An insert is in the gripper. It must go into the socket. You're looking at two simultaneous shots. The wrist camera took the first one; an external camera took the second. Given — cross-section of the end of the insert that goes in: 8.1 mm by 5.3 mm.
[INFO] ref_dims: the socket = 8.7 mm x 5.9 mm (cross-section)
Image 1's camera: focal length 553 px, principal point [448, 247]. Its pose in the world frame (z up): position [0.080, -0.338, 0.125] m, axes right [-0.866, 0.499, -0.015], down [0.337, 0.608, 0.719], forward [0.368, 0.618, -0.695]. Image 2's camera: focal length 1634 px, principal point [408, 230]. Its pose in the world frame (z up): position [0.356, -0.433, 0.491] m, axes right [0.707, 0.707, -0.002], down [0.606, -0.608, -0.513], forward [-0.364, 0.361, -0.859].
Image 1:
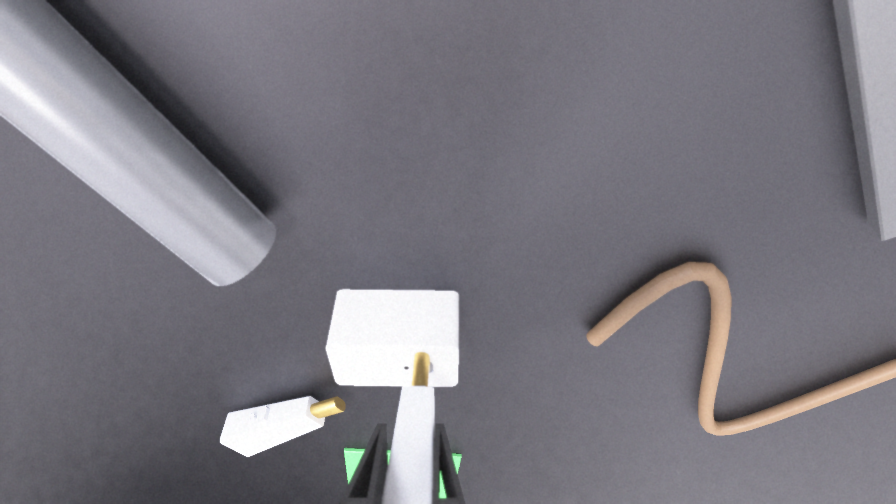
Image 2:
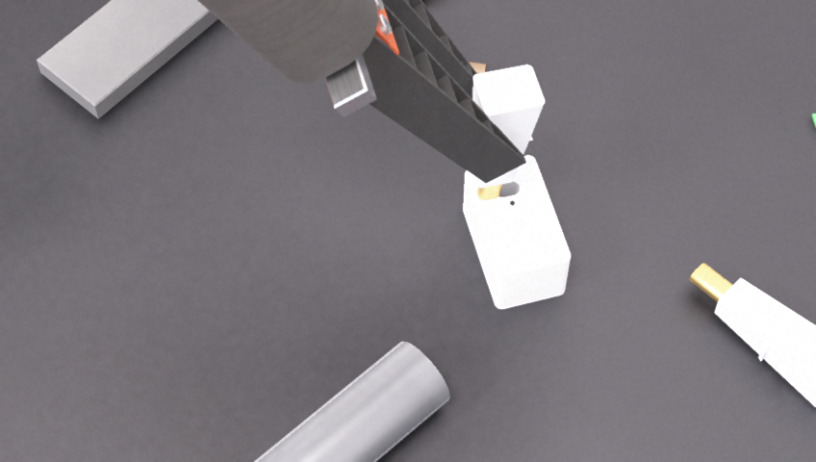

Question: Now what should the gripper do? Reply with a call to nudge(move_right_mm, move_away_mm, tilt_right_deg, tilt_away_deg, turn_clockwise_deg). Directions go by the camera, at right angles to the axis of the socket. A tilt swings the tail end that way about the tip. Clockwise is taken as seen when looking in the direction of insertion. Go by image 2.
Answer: nudge(6.2, 2.9, -4, 0, 0)

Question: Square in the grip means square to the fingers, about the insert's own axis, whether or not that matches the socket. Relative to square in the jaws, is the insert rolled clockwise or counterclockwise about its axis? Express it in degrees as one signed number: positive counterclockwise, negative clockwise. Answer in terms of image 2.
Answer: 0
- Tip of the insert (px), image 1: [421, 357]
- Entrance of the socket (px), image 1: [424, 367]
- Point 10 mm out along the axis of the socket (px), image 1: [422, 394]
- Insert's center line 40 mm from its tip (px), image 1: [411, 483]
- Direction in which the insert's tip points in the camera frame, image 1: [0.04, -0.76, 0.65]
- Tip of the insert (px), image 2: [488, 193]
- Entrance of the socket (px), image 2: [507, 188]
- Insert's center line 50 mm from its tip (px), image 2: [504, 110]
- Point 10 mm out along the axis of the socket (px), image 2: [508, 172]
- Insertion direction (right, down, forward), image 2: [0.00, 0.51, 0.86]
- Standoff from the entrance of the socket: 0 mm
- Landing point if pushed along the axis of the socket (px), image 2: [488, 194]
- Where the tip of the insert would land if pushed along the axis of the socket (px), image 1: [422, 356]

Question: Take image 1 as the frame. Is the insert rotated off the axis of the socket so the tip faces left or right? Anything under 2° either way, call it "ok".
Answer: ok
